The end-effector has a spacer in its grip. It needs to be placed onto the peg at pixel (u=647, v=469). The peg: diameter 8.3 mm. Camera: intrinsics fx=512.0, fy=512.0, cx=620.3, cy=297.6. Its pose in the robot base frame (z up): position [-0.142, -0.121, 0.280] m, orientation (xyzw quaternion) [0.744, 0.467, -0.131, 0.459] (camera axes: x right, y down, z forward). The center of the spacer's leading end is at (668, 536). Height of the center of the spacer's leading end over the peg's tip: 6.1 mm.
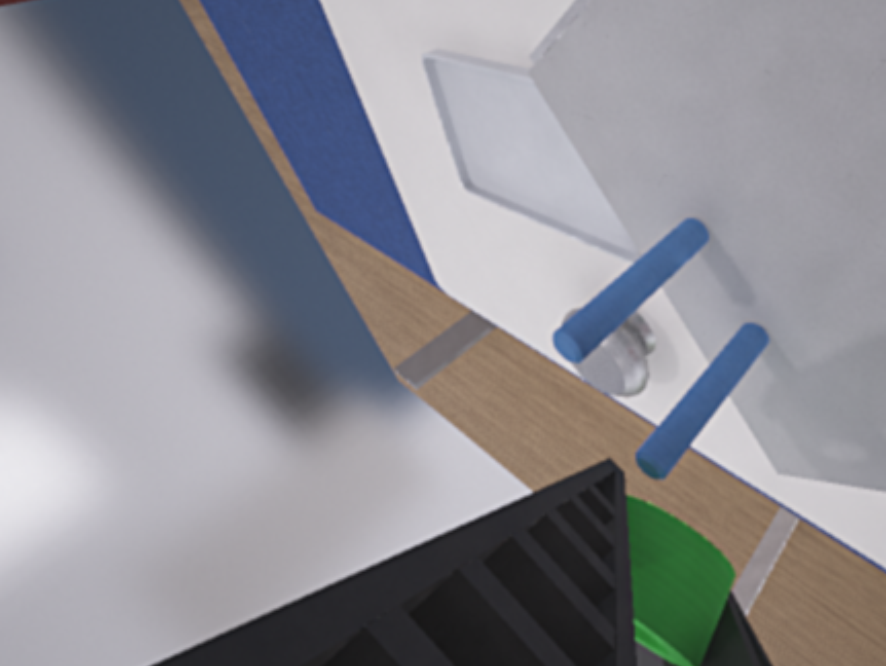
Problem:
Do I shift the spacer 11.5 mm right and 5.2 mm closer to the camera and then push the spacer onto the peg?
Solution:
Not yet. That move goes the wrong way. Swing the spacer's tail end 9° left and 3° closer to the camera, pivoting on its leading end. Shift the spacer 11.5 mm left and 5.2 mm closer to the camera. Then push it straight on.
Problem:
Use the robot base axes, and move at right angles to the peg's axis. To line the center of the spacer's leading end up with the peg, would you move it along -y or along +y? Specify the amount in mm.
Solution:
-y, 2.6 mm
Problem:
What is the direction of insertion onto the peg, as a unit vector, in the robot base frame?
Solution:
[0.00, 0.00, -1.00]
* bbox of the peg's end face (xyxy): [635, 457, 659, 480]
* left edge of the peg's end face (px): (635, 459)
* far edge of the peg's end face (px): (644, 473)
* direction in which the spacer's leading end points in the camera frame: [0.51, -0.67, 0.53]
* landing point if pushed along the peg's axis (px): (684, 512)
